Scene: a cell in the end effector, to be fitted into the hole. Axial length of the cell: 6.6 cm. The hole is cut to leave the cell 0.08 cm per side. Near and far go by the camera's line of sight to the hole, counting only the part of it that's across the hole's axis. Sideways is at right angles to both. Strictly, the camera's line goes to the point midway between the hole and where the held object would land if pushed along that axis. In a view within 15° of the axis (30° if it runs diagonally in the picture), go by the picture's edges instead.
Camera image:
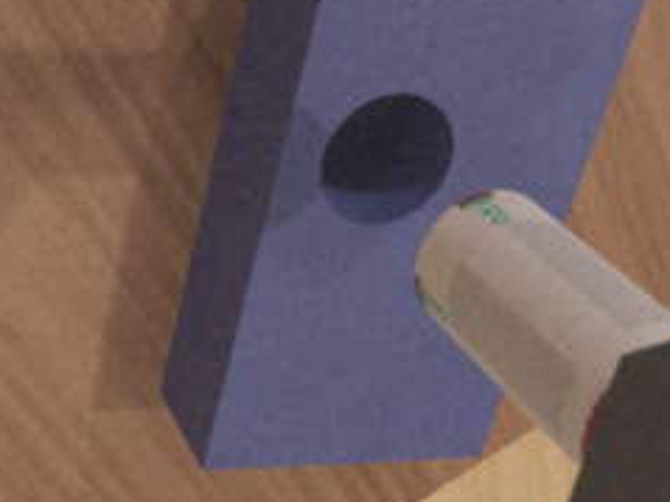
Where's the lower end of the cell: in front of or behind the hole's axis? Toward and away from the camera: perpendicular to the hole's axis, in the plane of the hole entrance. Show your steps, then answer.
Tip at (481, 258), hole at (388, 160)
Gap along the axis ≈ 29.2 mm
Pushed straight in, it lands at (381, 150)
Its miss has a component of 12.4 px toward the viewer
Scale that way ≈ 5.89 px/mm
Offset = 12.4 / 5.89 = 2.1 mm
So: in front

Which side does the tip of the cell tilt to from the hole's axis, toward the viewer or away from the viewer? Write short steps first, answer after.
Tip at (481, 258)
20 mm back along its center line: (566, 336)
If it were straight, that would be at (564, 349)
The difference has a component of 7.7 px toward the viewer
At about 6.14 px/mm, that's 7.7 / 6.14 = 1.3 mm
Its rear end leans asin(1.3 / 20) = 4° that way, so its tip points away from the viewer
So: away

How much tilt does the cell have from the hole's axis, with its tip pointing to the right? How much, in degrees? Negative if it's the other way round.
-3
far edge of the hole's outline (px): (426, 202)
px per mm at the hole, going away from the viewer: 5.9
